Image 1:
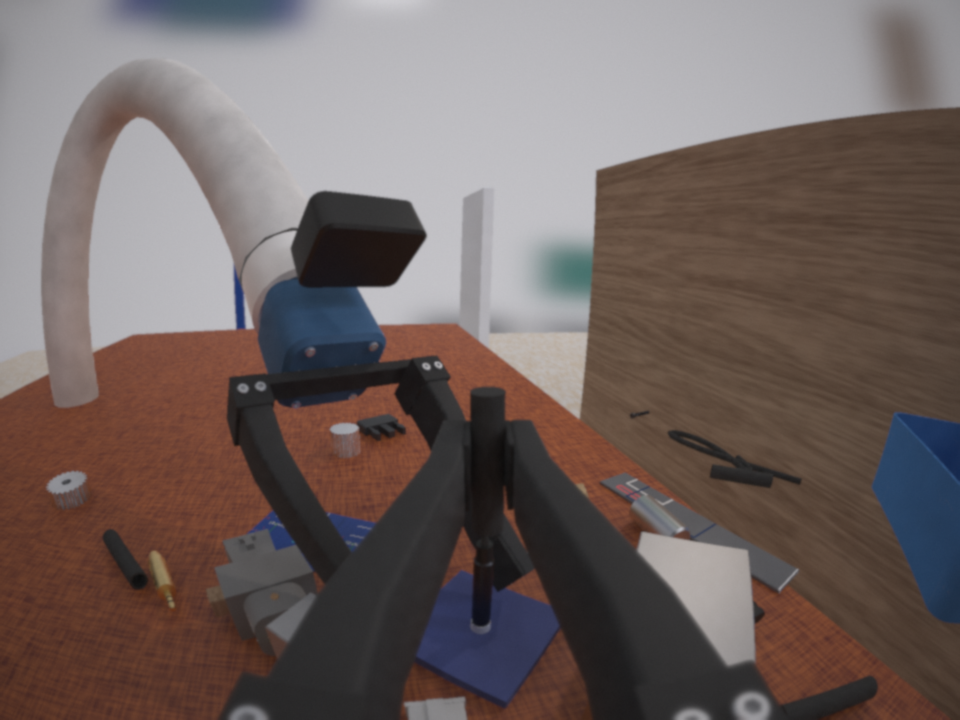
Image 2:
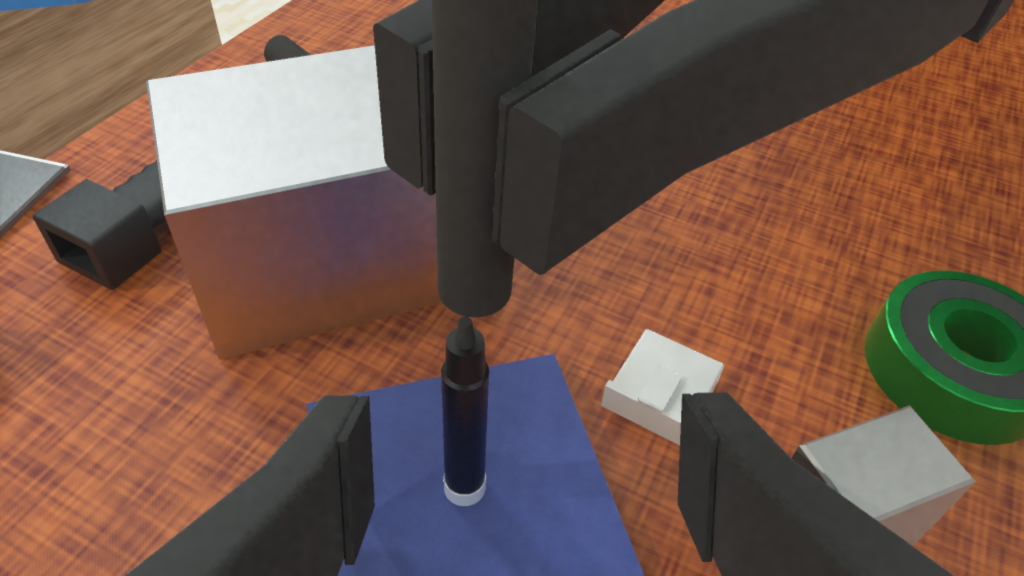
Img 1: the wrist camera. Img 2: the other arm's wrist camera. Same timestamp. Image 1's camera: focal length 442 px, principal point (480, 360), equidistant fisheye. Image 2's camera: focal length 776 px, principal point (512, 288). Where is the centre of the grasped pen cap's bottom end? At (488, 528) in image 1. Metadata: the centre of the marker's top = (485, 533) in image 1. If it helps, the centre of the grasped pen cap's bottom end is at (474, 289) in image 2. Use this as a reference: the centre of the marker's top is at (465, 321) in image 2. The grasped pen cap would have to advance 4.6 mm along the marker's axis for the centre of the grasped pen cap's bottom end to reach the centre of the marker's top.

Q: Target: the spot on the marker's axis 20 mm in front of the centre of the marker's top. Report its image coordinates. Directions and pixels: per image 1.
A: (487, 488)

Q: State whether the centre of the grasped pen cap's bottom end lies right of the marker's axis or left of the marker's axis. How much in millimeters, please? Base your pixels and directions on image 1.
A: right, 0.9 mm

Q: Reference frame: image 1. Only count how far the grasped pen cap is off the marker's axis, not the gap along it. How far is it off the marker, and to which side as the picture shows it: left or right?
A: 0.9 mm to the right

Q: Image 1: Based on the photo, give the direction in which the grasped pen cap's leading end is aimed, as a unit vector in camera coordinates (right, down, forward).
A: [0.01, 0.98, 0.21]

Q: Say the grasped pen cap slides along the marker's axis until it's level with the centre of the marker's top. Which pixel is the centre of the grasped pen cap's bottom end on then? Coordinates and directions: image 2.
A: (474, 309)

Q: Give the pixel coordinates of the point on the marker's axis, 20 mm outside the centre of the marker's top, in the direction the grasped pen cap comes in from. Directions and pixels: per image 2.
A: (465, 227)

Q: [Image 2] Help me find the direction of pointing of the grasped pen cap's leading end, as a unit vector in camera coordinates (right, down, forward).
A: [-0.06, 0.64, 0.76]

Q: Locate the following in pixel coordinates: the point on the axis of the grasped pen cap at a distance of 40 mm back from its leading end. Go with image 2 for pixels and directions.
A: (482, 67)

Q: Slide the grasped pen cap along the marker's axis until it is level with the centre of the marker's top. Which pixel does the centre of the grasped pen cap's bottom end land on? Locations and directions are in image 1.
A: (487, 538)

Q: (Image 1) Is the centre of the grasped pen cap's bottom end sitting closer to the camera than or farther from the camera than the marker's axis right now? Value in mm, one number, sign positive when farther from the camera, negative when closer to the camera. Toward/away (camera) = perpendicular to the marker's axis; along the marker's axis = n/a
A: -2.8

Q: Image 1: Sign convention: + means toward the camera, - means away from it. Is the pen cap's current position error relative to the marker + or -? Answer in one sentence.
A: The error is +.

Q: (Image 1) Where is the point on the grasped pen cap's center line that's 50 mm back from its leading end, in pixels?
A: (487, 396)

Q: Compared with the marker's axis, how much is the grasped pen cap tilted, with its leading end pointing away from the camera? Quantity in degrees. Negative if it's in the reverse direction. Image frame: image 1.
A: -1

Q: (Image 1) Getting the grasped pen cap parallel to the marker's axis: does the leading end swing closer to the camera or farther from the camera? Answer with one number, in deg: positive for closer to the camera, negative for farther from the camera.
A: -1

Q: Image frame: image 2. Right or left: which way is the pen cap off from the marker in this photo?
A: It's off to the right.

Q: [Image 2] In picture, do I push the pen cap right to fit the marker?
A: No

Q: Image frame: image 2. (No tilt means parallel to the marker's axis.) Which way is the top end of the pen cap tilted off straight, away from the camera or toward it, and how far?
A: Toward the camera, 3 degrees

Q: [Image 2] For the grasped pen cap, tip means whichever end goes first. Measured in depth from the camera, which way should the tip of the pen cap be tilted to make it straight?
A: Toward the camera

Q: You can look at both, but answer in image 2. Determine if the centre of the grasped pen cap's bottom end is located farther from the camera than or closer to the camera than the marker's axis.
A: farther
